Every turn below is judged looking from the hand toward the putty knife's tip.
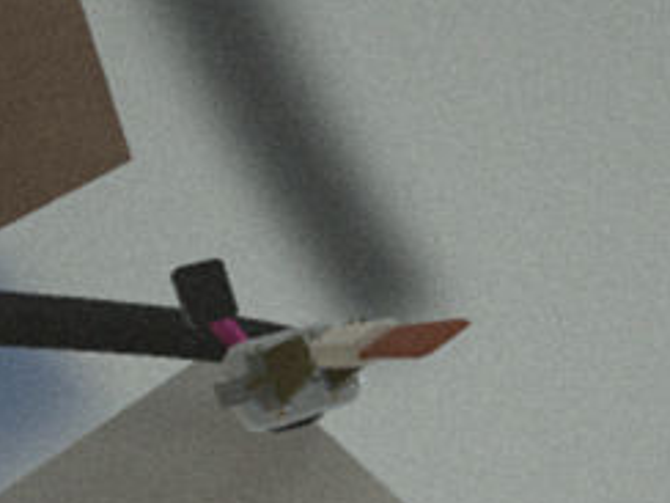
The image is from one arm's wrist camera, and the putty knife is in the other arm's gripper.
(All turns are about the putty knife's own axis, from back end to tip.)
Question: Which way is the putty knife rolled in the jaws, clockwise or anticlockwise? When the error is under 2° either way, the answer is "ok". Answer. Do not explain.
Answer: clockwise
